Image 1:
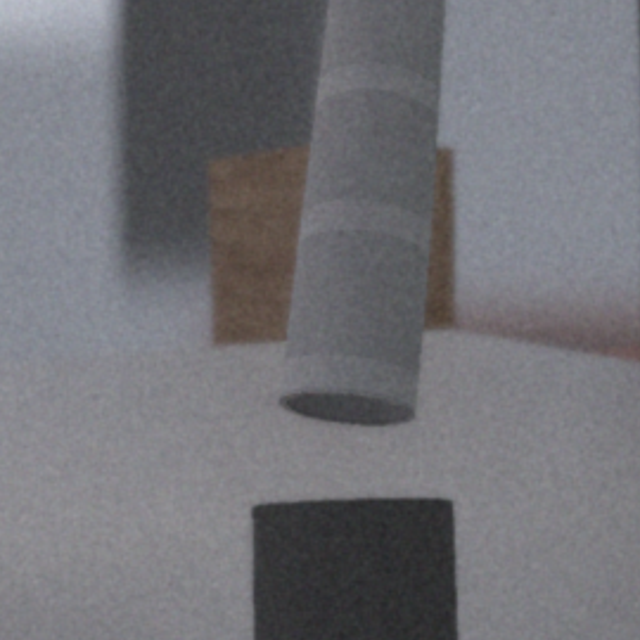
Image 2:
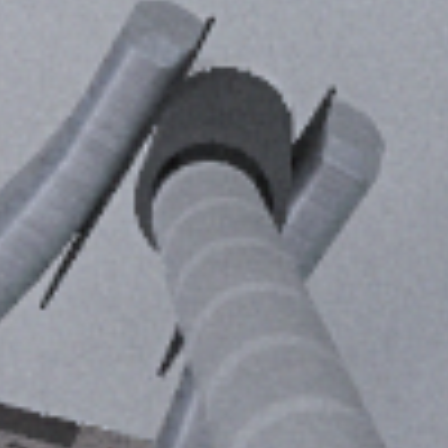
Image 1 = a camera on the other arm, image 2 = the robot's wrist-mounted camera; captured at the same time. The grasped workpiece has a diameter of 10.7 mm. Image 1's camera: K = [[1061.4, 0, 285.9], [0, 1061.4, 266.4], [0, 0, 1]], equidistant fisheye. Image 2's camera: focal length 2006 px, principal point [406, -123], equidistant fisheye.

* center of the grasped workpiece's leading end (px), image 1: [347, 410]
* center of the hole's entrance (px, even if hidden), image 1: [352, 504]
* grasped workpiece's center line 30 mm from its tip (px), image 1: [380, 75]
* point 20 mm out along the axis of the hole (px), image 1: [345, 252]
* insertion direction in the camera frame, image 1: [0.02, 0.96, -0.28]
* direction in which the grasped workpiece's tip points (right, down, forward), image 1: [-0.12, 0.93, -0.35]
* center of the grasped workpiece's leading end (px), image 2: [207, 216]
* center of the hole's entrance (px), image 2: [211, 201]
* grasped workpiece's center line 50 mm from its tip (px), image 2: [279, 402]
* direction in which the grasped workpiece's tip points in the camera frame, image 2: [-0.20, -0.10, 0.98]
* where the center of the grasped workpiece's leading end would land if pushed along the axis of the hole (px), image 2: [212, 196]
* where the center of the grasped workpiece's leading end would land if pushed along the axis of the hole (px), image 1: [349, 505]

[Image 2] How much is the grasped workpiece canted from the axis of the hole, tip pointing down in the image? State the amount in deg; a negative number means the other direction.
-1

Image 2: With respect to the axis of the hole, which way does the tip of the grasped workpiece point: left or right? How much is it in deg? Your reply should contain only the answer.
left, 9°

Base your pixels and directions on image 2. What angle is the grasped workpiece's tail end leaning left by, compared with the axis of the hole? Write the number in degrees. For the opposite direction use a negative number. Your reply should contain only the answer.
-9
